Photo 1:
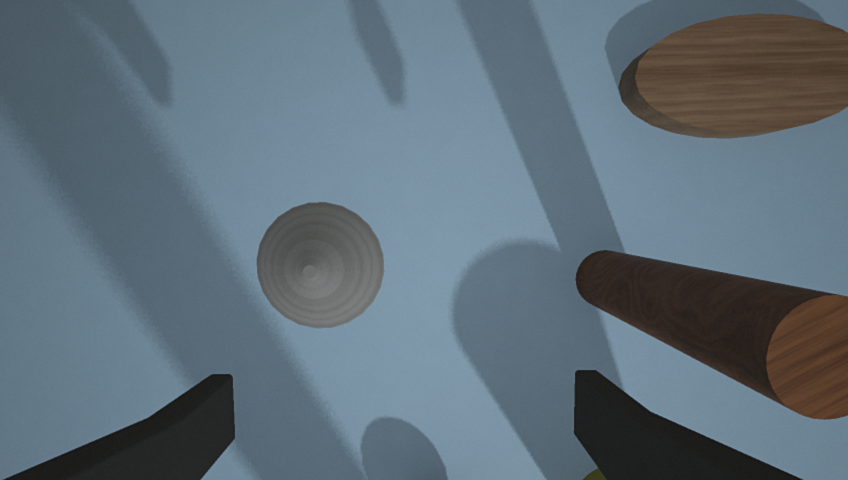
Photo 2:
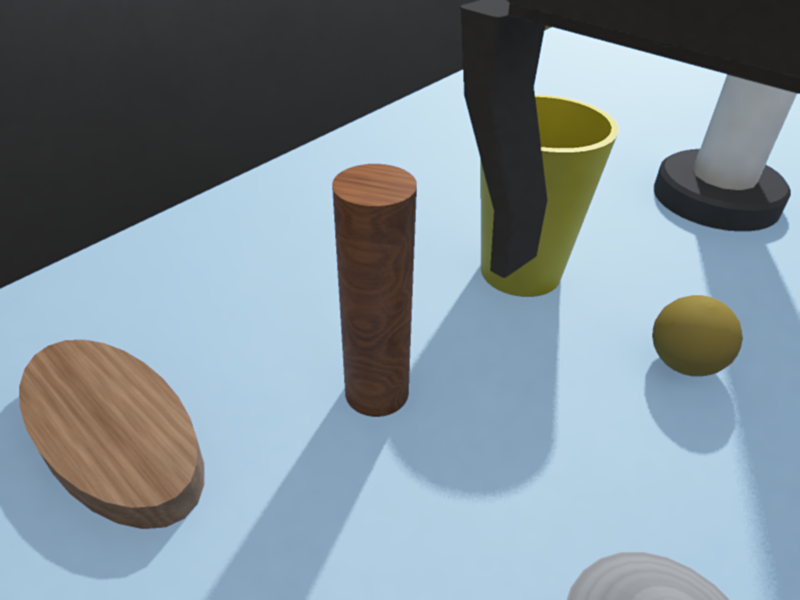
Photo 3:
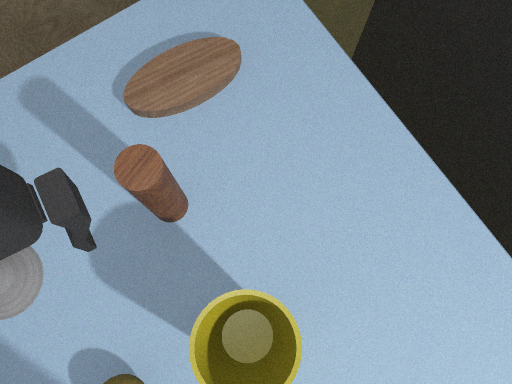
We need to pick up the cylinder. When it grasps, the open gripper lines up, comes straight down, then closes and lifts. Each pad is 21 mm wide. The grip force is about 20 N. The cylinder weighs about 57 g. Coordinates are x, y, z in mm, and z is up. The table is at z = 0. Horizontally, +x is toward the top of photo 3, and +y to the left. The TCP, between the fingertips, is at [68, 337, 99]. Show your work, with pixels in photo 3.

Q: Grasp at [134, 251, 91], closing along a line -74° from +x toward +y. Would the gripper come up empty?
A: Open fingertips: [77, 200] and [218, 163]
Their height above the table: 91 mm
Way in: clear.
The fingers overlap it by 27 mm from their tips.
Width at the pads: 31 mm
Once gripped, the pads press on it head-on.
Weight: about 57 g
Center of mass: [157, 189], 3 mm horizontally from the middle of where it's gripped
The pads can hold that.
Answer: No.
